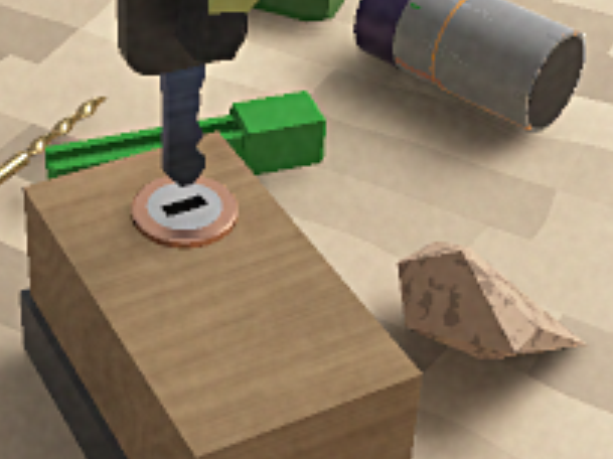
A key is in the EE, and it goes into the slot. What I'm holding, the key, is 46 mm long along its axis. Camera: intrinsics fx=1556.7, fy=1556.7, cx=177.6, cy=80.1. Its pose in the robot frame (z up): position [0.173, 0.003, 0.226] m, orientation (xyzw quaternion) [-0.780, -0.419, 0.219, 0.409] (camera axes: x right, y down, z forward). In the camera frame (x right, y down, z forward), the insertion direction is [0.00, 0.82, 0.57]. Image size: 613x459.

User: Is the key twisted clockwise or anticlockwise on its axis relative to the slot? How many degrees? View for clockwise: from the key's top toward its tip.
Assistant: clockwise, 2°
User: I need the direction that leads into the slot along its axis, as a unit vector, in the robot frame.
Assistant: [0.00, 0.00, -1.00]
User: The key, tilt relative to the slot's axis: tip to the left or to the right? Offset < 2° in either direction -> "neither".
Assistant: neither
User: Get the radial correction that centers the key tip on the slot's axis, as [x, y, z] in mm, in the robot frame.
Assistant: [0.1, -0.1, 0.0]
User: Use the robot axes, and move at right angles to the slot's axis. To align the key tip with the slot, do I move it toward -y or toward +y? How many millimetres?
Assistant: -y, 0.1 mm
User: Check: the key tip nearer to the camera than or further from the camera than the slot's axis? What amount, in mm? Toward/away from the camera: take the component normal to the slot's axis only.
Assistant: further, 0.2 mm
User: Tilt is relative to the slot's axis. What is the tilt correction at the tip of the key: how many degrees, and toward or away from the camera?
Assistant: 5° away from the camera
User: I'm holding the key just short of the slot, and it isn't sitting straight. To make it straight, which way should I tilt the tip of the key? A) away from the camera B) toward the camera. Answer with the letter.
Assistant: A
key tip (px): [184, 182]
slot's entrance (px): [184, 205]
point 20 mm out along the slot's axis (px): [185, 115]
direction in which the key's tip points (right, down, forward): [0.01, 0.87, 0.49]
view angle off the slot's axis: 51°
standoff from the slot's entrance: 5.2 mm
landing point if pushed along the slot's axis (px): [184, 205]
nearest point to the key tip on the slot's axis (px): [184, 182]
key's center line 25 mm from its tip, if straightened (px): [185, 65]
